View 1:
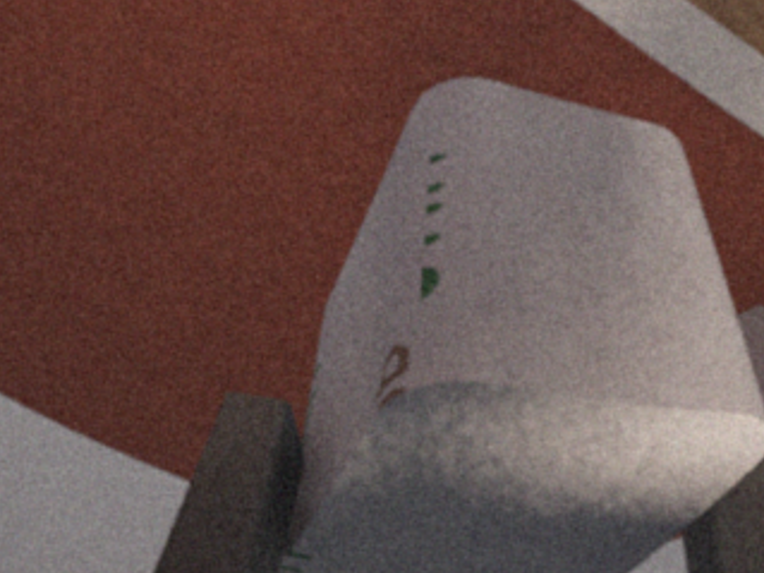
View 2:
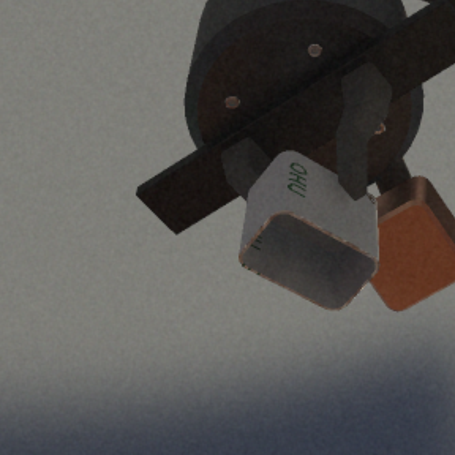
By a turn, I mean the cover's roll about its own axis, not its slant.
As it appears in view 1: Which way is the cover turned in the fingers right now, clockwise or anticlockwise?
Clockwise

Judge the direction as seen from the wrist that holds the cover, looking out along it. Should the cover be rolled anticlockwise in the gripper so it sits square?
Yes

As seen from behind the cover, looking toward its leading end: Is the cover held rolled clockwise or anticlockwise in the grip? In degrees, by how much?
Clockwise, 20 deg
